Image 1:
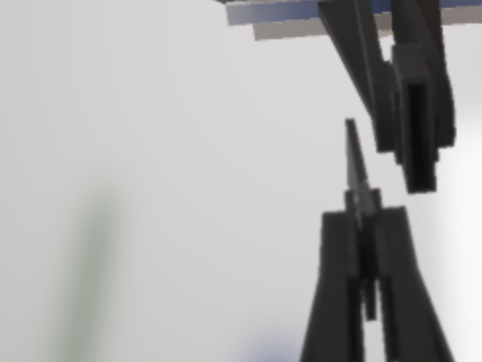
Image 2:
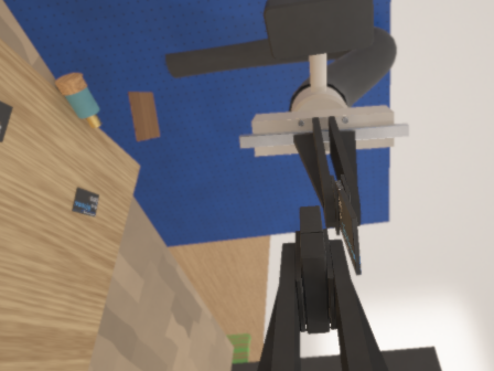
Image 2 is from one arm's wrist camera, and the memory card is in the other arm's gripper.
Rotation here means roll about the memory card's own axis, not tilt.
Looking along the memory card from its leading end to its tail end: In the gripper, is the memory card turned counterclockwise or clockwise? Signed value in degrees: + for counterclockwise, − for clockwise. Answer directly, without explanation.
2.6
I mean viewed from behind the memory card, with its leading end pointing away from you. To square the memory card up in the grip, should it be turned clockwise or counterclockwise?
counterclockwise
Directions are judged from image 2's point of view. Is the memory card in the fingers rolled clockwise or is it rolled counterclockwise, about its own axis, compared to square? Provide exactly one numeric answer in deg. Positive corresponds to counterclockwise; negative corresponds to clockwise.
2.6
